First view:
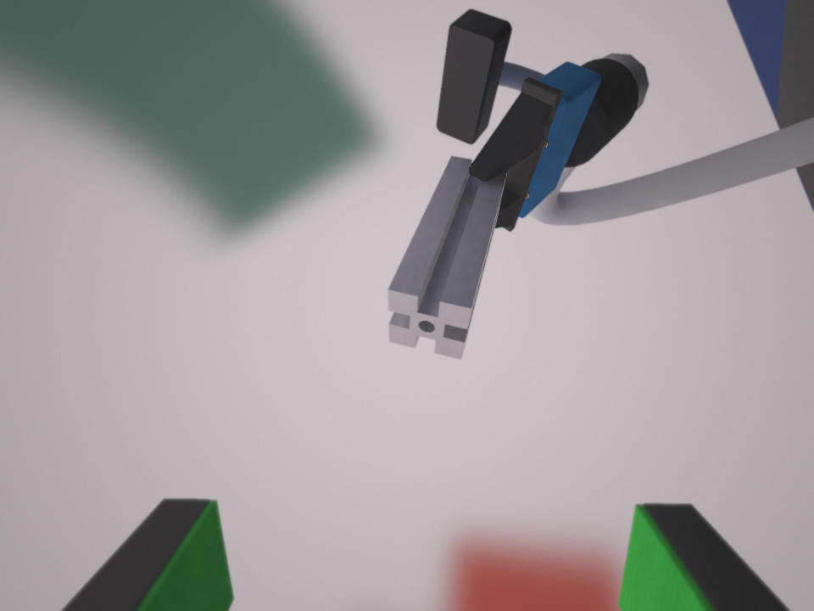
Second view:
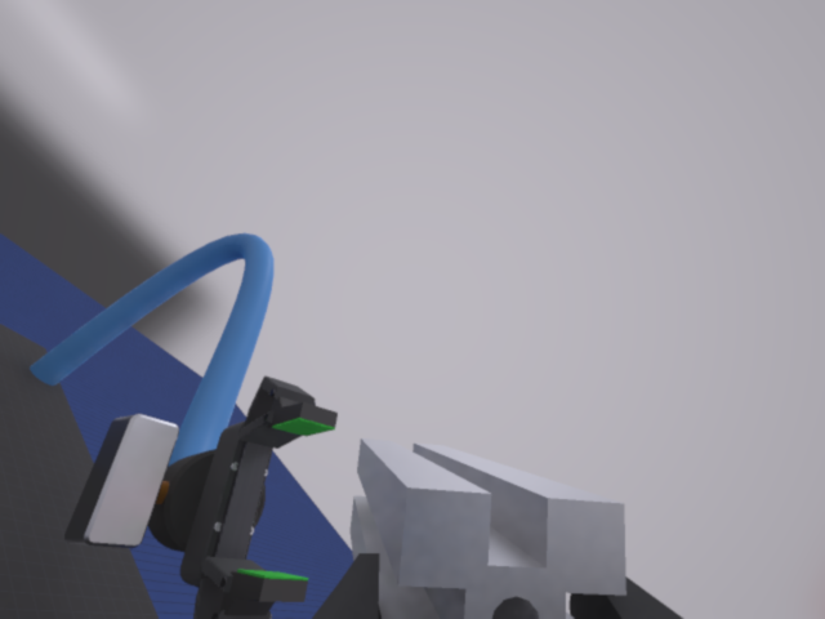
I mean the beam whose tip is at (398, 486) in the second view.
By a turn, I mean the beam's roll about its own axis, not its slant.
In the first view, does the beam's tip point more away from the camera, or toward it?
Toward
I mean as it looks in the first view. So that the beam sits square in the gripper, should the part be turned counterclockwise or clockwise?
Clockwise
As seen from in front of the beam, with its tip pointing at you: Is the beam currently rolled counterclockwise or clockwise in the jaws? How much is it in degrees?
Counterclockwise, 4°
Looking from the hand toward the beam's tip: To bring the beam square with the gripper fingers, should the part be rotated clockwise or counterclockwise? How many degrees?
Counterclockwise, 4°
